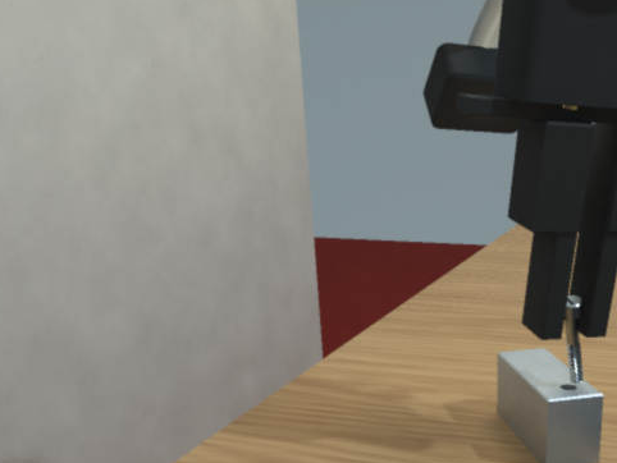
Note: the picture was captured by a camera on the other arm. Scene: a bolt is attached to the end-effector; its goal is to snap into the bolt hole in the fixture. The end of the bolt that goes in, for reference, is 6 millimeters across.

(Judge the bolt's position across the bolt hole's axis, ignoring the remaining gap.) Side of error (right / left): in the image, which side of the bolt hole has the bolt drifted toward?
Right

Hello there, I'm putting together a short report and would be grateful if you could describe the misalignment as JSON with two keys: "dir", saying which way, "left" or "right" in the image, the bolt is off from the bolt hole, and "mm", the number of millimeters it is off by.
{"dir": "right", "mm": 3.5}

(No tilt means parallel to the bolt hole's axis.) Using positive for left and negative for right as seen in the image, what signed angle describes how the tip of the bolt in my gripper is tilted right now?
-7°

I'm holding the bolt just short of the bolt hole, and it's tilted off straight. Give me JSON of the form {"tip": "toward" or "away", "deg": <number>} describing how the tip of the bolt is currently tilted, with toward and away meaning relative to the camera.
{"tip": "away", "deg": 12}

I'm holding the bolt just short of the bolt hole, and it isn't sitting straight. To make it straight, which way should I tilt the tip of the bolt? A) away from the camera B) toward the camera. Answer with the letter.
B

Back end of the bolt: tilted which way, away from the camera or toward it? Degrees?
Toward the camera, 12°
